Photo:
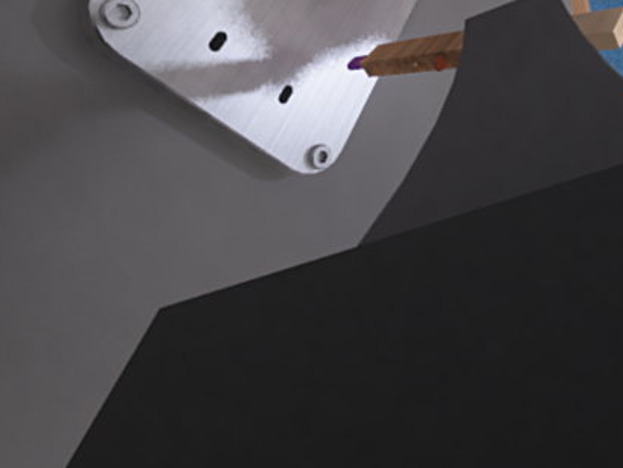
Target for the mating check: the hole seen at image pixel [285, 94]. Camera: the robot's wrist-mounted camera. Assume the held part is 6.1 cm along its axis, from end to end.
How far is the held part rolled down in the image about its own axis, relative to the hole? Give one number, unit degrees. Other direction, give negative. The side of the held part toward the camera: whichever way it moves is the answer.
-16

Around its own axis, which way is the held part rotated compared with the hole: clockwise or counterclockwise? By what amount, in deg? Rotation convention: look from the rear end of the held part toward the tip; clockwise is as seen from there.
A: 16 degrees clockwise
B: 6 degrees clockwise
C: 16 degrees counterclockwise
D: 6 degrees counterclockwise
A

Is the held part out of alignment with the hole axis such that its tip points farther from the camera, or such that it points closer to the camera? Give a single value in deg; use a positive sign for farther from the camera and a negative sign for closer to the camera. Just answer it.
5

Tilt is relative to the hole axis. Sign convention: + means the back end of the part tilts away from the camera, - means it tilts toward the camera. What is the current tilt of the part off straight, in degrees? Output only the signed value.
-5

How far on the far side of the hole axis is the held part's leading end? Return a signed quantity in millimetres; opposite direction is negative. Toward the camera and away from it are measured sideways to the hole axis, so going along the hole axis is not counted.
9

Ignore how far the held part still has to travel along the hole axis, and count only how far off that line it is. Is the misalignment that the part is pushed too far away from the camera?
Yes

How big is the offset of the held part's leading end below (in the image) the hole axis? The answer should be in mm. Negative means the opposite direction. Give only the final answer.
-6

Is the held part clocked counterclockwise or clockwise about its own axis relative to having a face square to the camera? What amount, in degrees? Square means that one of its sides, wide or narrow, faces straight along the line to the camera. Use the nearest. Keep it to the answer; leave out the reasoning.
Counterclockwise, 31 degrees
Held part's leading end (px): x=353, y=63
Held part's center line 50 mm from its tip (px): x=554, y=36
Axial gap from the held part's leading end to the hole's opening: 11 mm
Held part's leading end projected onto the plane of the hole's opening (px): x=319, y=66
